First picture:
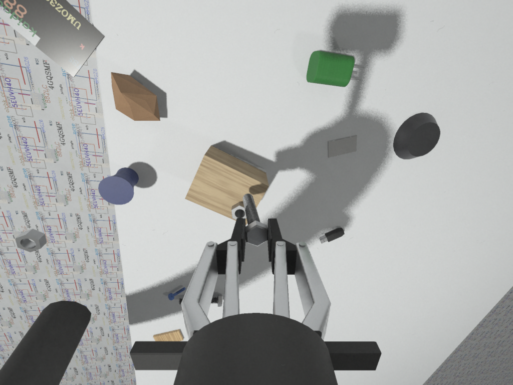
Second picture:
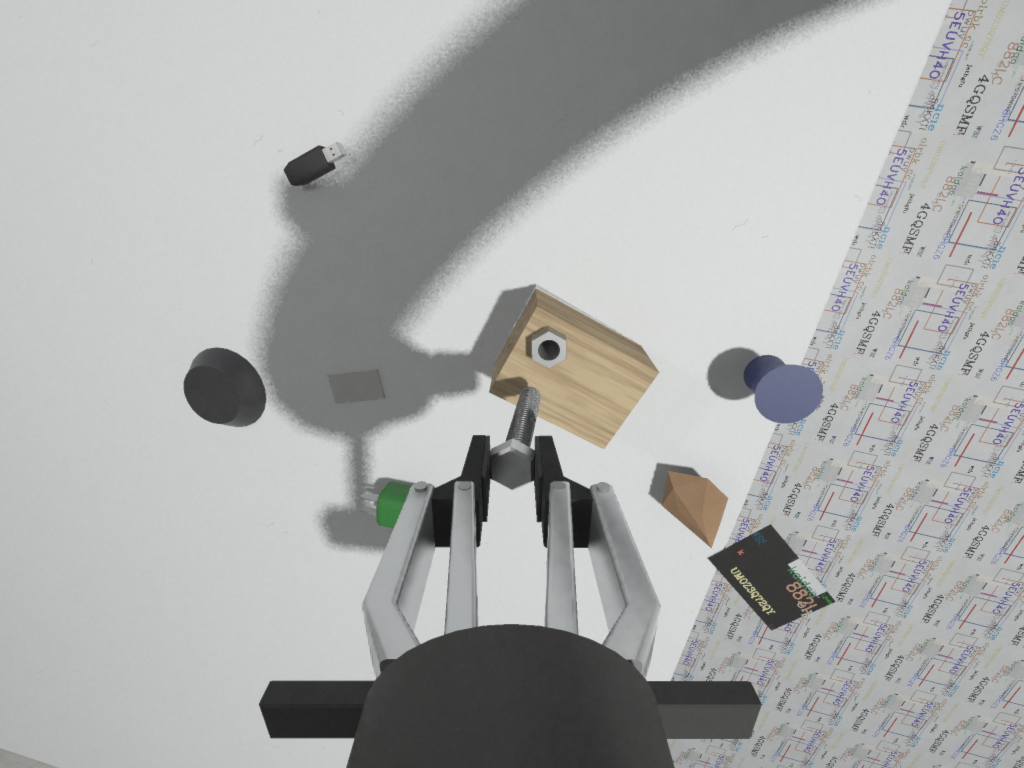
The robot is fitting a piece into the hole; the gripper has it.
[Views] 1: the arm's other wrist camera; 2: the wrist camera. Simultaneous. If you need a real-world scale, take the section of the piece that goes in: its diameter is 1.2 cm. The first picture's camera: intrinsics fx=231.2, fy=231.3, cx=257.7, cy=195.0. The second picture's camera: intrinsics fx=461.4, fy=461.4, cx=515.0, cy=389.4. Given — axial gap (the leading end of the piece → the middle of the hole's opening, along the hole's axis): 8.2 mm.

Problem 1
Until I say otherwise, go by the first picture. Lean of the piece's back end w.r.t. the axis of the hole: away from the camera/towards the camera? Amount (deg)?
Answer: 0°
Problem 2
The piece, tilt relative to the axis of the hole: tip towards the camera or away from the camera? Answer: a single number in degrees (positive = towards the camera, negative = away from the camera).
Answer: 0
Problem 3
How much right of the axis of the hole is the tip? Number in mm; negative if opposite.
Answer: 8.5
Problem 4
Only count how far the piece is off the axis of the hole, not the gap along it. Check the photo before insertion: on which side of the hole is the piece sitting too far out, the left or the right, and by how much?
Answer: The right, 8.5 mm
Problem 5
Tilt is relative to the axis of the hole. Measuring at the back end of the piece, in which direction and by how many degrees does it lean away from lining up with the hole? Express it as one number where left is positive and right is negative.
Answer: -6°
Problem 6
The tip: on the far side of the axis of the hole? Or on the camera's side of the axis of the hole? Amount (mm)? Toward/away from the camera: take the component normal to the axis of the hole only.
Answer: 24.7 mm to the camera's side
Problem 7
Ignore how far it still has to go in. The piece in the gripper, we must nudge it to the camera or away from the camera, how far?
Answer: Away from the camera, 24.7 mm.
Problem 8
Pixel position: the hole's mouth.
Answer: (239, 213)
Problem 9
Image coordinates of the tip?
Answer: (247, 198)
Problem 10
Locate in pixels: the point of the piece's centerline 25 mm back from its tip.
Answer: (250, 208)
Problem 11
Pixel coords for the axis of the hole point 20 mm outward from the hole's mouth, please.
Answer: (239, 222)
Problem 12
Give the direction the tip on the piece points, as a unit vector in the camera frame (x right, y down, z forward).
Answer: [-0.14, -0.41, 0.90]
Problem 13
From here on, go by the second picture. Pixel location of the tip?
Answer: (530, 395)
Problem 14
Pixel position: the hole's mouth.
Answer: (548, 350)
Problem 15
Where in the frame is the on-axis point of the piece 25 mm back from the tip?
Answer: (525, 415)
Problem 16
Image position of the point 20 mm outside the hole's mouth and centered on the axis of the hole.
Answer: (550, 362)
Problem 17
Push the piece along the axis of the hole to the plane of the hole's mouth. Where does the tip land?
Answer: (530, 389)
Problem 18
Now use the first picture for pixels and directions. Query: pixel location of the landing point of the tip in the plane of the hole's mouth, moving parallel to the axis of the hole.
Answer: (247, 195)
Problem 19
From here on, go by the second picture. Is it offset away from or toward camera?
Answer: Away
